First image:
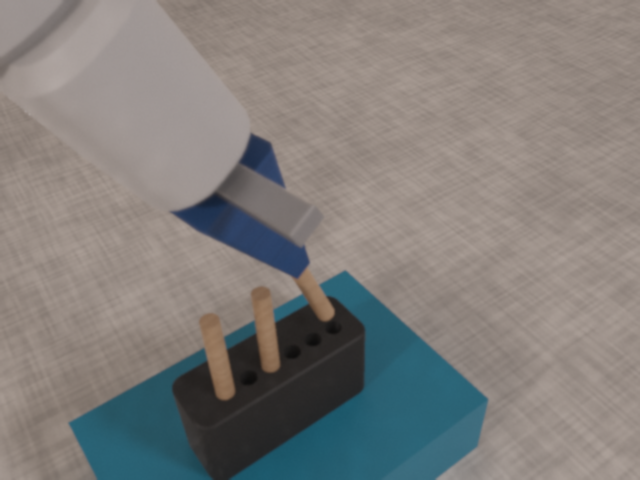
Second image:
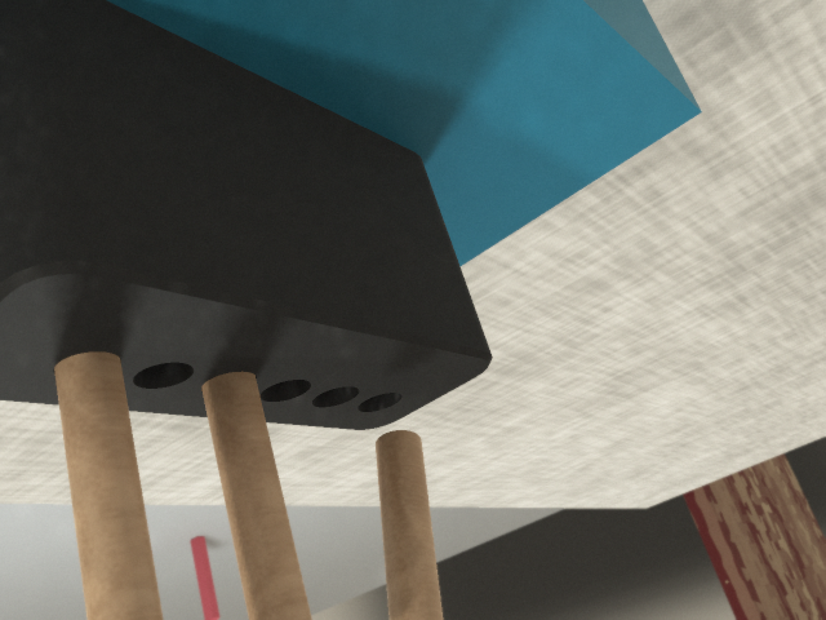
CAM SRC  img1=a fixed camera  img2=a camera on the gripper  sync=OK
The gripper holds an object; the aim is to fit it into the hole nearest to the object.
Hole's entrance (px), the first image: (333,327)
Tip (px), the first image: (326,313)
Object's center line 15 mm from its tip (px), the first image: (314,294)
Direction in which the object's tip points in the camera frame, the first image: [0.32, 0.58, 0.75]
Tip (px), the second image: (398,443)
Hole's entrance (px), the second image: (380,402)
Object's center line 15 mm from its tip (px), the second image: (407,530)
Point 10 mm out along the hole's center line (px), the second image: (396,460)
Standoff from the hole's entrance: 0.82 cm
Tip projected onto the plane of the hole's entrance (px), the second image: (384,395)
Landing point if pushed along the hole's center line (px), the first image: (326,326)
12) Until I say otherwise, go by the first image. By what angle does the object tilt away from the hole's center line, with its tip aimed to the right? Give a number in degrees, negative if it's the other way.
17
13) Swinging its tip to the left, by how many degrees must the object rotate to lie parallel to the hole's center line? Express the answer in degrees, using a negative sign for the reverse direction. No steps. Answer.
17
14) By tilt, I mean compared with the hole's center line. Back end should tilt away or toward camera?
away
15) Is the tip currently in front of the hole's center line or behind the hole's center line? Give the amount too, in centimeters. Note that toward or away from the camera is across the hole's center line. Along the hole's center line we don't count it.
Behind, 0.11 cm
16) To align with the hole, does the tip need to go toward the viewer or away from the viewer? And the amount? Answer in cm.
Toward, 0.11 cm
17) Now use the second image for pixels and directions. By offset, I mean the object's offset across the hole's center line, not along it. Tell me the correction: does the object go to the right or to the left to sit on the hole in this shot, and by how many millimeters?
To the left, 1.0 millimeters
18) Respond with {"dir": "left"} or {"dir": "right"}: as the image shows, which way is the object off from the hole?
{"dir": "right"}
